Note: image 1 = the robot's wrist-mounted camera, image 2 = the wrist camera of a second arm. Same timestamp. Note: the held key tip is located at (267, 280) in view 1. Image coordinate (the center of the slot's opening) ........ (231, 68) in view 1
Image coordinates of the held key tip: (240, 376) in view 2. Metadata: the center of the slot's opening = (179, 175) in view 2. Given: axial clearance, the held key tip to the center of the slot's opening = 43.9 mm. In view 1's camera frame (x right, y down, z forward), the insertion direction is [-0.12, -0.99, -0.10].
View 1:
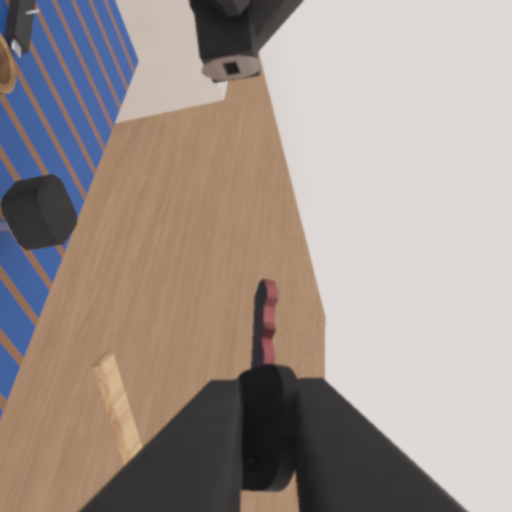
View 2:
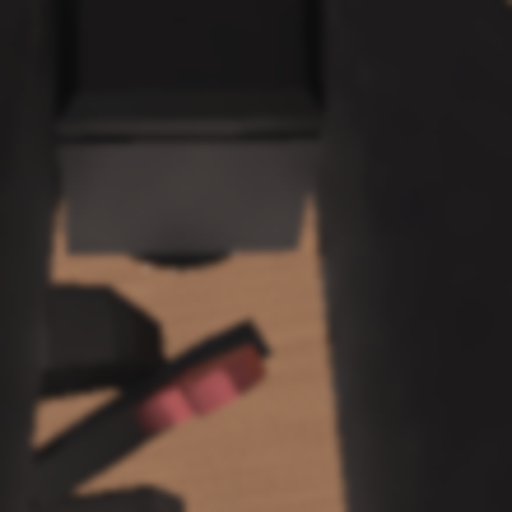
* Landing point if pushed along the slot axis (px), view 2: (272, 199)

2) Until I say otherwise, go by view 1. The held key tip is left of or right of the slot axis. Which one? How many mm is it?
2 mm right

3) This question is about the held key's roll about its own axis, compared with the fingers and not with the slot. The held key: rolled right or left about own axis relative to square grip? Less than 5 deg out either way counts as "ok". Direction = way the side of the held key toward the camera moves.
Right
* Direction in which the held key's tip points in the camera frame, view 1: [0.04, -0.99, 0.16]

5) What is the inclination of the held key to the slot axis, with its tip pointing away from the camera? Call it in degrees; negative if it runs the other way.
+14.9

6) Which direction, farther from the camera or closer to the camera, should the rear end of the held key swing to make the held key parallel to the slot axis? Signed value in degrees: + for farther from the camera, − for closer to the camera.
+14.9
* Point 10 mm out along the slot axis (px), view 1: (237, 117)
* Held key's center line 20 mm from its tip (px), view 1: (263, 368)

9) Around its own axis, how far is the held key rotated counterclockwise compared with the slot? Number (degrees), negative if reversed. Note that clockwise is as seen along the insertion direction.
-34.0

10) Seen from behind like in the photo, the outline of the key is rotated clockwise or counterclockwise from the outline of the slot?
clockwise

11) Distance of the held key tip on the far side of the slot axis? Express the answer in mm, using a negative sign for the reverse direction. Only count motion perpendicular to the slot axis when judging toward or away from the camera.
+6

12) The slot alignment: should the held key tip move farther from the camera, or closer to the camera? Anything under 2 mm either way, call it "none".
Closer
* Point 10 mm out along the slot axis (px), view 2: (176, 224)
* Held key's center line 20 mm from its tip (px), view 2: (168, 403)
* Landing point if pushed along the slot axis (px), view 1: (243, 76)

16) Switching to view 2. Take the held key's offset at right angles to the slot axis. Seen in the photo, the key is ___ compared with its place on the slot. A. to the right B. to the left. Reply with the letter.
A

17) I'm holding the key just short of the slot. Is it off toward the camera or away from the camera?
It's off toward the camera.

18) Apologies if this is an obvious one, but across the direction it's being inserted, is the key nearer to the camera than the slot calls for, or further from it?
nearer
